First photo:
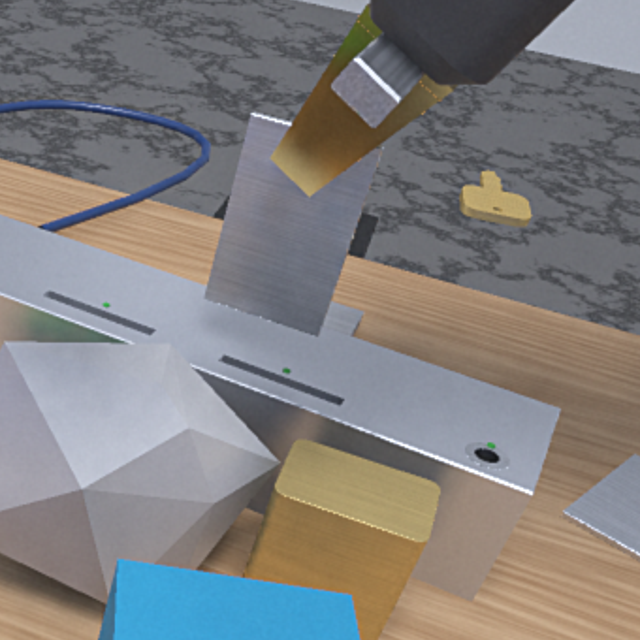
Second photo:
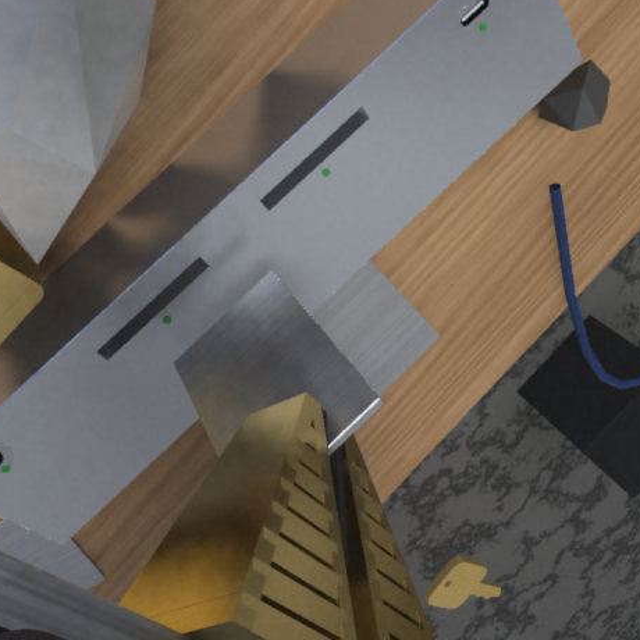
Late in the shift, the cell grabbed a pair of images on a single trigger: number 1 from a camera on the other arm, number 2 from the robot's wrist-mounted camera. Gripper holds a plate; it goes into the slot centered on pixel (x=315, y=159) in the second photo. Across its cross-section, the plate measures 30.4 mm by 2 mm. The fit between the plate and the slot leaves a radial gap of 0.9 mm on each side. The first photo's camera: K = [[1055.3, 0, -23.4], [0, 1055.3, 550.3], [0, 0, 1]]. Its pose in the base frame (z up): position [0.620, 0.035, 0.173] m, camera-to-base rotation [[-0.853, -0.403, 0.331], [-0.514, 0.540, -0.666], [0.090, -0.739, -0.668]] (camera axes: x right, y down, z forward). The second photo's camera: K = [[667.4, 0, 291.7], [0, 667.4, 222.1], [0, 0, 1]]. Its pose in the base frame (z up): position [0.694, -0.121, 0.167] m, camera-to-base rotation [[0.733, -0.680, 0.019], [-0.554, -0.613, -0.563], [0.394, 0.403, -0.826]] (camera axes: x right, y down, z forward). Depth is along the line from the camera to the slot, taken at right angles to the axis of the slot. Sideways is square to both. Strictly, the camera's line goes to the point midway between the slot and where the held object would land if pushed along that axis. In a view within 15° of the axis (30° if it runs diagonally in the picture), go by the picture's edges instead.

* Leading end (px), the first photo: (260,316)
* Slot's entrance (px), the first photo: (98,312)
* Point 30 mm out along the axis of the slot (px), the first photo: (118,204)
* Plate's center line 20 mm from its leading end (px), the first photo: (283,241)
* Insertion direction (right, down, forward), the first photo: [-0.09, 0.74, 0.67]
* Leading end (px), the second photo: (225,318)
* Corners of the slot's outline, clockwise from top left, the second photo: (259,200), (361,106), (369,118), (269,211)
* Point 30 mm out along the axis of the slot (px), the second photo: (379,208)
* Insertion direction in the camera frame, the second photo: [-0.39, -0.40, 0.83]
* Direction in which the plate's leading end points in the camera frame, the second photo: [-0.42, -0.42, 0.80]
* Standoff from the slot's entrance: 10 mm
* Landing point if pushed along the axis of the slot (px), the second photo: (212,296)
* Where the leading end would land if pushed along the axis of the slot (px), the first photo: (250,350)
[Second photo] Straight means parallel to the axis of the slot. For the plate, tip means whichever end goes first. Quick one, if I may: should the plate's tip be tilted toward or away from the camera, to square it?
Away
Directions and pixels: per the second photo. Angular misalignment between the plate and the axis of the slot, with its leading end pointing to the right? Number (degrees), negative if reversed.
-1
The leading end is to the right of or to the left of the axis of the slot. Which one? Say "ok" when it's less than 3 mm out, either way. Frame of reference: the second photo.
Left
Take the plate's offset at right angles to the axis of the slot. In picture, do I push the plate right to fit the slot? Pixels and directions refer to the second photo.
Yes
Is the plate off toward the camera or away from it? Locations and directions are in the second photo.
away
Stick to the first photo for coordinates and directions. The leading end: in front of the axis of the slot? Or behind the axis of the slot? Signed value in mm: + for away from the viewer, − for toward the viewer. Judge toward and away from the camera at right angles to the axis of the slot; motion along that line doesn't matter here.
-3
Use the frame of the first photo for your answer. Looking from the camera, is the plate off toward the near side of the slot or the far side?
Near side
